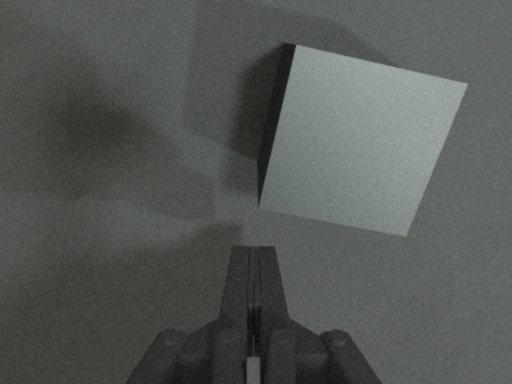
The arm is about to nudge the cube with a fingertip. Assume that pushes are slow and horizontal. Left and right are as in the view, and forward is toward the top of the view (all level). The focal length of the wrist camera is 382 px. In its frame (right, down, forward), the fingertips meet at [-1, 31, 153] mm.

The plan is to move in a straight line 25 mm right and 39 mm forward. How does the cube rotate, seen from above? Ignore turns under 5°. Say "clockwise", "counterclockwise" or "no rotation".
no rotation

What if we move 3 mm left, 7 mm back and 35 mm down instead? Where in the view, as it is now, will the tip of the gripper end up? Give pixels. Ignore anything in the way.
[246, 242]

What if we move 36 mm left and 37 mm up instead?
[137, 336]
